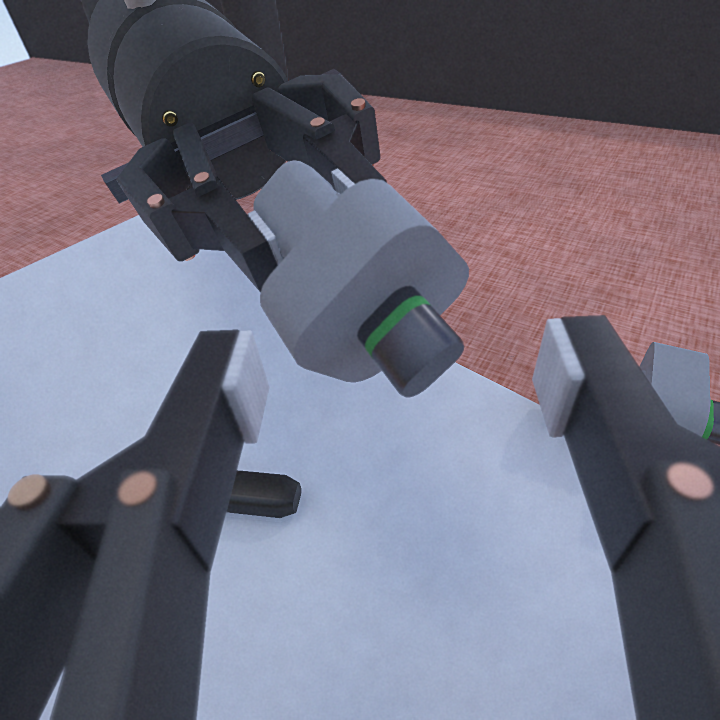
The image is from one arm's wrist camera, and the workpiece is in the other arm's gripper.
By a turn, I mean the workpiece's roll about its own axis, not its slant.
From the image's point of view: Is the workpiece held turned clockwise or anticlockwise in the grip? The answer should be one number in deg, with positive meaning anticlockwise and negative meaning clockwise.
+29

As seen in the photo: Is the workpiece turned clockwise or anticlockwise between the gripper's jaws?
Anticlockwise

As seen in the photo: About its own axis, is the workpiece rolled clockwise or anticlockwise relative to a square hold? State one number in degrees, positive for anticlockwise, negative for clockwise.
+29
